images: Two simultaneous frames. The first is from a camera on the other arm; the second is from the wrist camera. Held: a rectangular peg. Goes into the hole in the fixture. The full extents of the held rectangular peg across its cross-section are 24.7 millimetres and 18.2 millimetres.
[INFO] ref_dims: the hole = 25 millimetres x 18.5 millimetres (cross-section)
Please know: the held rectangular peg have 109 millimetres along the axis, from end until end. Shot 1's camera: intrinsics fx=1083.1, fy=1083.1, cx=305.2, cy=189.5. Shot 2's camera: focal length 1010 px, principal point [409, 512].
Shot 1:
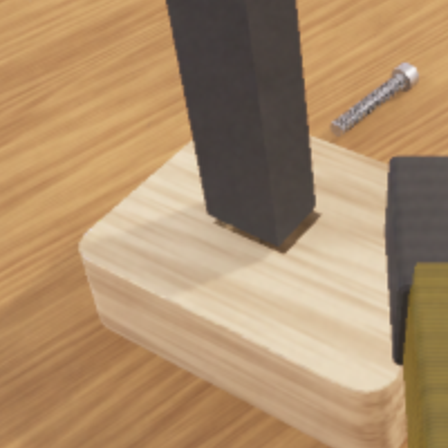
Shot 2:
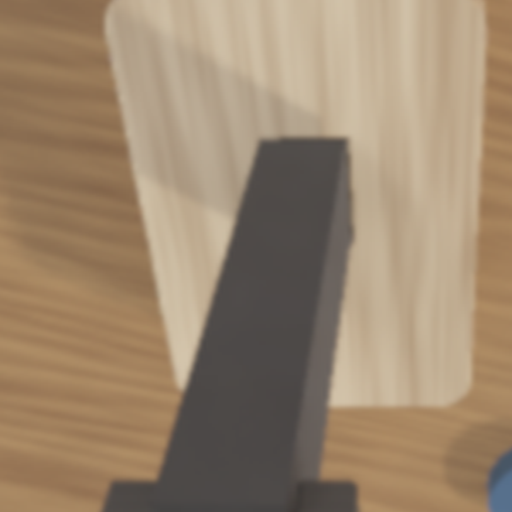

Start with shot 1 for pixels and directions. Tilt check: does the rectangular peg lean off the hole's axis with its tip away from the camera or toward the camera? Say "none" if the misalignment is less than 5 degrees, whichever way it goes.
none
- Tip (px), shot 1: [261, 210]
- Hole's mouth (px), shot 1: [267, 218]
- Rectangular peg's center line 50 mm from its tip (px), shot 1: [240, 66]
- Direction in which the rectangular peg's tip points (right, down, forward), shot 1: [0.08, 0.73, 0.68]
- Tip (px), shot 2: [307, 193]
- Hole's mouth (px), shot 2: [310, 192]
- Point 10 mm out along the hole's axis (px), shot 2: [307, 214]
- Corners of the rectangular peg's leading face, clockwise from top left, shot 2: [259, 138], [345, 138], [351, 244], [271, 243]
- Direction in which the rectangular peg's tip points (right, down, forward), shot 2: [0.03, -0.71, 0.71]
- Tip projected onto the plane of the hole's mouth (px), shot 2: [308, 187]
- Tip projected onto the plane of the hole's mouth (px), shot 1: [262, 218]
